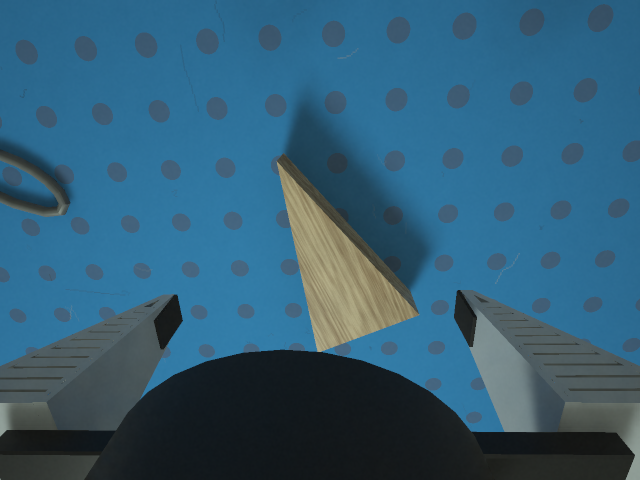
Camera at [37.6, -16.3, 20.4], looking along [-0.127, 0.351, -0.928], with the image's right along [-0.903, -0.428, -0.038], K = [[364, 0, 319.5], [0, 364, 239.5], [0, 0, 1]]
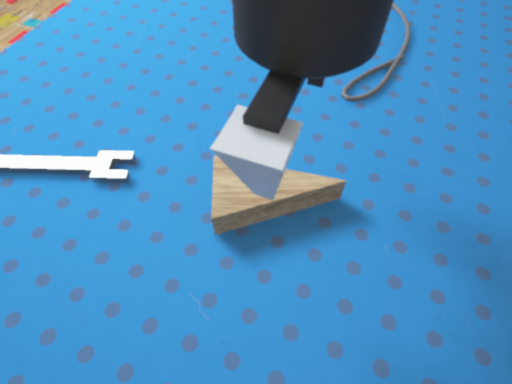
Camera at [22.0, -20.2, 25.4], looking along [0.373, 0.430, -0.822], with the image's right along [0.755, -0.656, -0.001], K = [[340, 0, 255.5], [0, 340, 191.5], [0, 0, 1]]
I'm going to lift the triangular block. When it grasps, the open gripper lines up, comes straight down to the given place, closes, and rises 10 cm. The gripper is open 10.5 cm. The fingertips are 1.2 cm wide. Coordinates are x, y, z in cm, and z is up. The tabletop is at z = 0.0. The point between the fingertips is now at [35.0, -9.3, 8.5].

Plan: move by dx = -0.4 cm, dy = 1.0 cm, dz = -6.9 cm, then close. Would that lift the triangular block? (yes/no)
yes

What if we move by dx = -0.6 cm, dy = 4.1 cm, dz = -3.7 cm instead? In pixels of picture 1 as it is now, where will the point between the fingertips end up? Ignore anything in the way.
[296, 332]

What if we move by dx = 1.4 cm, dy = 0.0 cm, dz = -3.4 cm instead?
[291, 254]
